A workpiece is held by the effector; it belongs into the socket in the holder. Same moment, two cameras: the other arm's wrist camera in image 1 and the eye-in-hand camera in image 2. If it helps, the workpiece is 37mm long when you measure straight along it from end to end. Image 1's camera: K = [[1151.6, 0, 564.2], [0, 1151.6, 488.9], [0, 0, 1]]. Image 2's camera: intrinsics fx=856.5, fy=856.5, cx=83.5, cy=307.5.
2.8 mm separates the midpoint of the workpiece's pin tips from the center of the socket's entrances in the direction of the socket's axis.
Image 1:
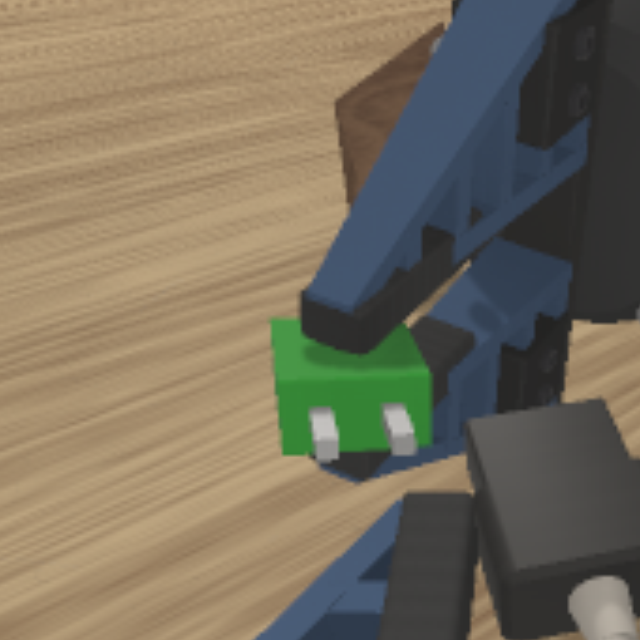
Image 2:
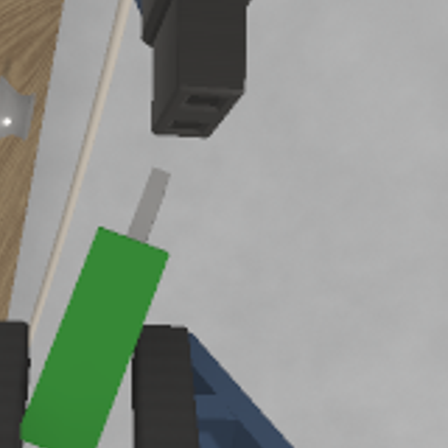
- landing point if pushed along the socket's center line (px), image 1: [369, 464]
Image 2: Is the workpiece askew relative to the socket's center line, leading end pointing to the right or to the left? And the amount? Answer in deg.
right, 19°
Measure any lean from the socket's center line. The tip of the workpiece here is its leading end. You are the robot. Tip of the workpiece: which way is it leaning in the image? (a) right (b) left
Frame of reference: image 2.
a
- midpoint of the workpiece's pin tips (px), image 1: [365, 447]
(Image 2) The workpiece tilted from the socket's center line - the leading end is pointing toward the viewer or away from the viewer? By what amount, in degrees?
away, 4°
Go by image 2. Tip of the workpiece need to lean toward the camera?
Yes
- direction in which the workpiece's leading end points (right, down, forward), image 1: [0.26, 0.39, -0.88]
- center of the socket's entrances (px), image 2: [194, 116]
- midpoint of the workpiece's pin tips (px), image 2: [158, 182]
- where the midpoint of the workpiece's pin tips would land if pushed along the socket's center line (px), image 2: [159, 161]
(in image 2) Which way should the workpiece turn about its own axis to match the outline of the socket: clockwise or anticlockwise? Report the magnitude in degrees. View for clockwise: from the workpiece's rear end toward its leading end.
clockwise, 6°
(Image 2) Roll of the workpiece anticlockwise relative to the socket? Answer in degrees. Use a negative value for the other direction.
6
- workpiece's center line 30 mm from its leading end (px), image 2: [74, 400]
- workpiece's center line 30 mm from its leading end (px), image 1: [341, 362]
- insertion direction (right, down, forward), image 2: [0.03, -0.99, 0.11]
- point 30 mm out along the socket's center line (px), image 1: [475, 278]
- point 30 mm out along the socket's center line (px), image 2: [190, 392]
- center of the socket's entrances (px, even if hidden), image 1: [534, 431]
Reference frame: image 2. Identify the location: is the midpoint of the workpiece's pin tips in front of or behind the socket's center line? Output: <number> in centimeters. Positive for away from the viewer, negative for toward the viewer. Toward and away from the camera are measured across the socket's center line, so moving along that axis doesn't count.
1.7
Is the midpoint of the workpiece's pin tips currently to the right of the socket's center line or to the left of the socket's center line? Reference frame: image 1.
left
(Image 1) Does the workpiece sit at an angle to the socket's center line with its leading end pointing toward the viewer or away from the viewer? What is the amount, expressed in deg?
toward, 19°
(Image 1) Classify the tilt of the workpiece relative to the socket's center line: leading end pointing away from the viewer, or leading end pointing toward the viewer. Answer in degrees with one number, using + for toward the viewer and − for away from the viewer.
19
